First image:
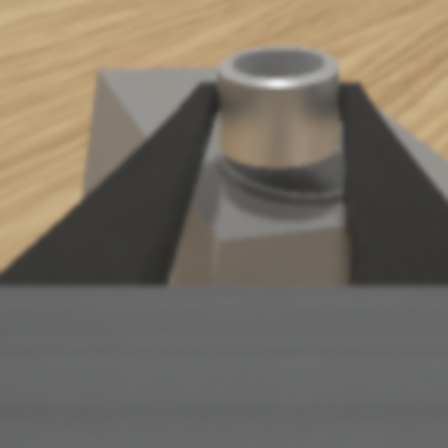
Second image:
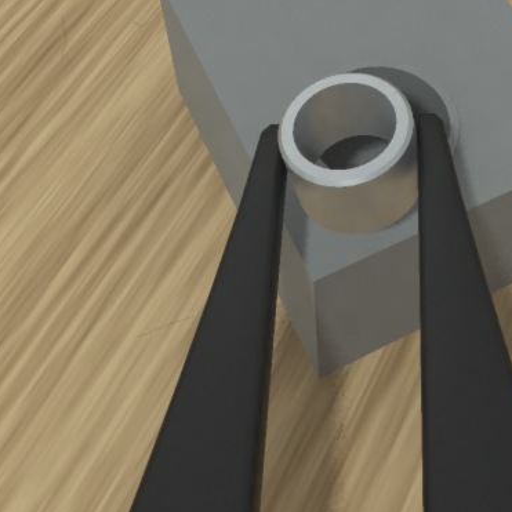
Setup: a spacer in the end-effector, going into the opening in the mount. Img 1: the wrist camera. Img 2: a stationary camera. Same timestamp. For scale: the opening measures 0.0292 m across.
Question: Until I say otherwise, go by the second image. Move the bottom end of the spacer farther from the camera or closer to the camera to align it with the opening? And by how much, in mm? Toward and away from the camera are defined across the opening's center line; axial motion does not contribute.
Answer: Farther, 20.7 mm
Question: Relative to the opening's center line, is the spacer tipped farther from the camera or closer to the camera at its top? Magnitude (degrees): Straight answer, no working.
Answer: Farther, 1°
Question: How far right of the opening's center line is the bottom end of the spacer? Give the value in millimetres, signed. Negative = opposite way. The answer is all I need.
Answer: -3.4
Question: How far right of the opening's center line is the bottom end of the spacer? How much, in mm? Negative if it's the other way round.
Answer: -3.4
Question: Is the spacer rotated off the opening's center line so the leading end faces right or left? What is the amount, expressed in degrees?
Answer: Right, 10°
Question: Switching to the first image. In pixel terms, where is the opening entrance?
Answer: (290, 161)
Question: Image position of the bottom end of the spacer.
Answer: (279, 142)
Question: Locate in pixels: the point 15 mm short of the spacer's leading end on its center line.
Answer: (279, 68)
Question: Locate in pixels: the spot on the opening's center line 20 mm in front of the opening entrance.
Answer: (305, 76)
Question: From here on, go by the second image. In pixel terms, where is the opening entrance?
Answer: (378, 123)
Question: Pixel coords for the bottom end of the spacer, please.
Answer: (359, 176)
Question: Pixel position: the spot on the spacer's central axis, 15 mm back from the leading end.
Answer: (345, 129)
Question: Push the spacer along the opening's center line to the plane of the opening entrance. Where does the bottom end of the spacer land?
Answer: (358, 212)
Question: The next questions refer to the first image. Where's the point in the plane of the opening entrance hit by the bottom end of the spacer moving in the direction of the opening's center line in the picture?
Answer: (269, 202)
